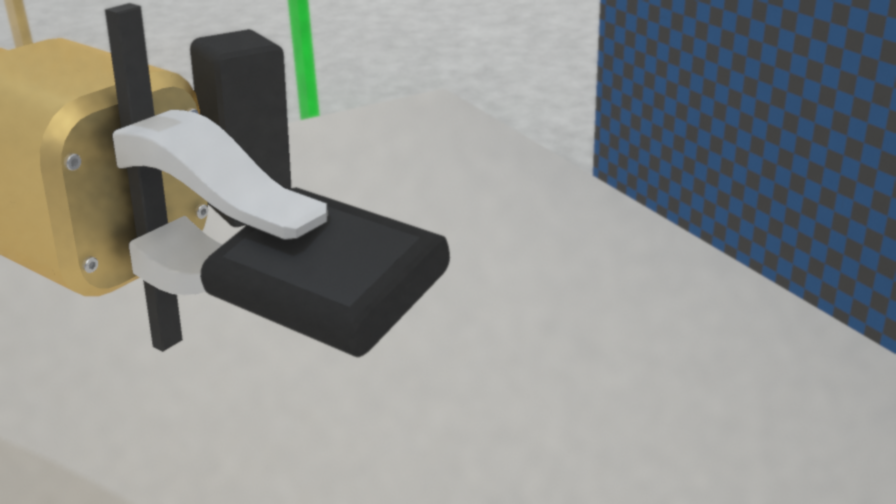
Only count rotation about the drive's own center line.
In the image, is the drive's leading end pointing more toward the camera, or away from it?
Toward
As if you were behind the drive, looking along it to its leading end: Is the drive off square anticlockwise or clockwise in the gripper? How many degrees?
13° clockwise
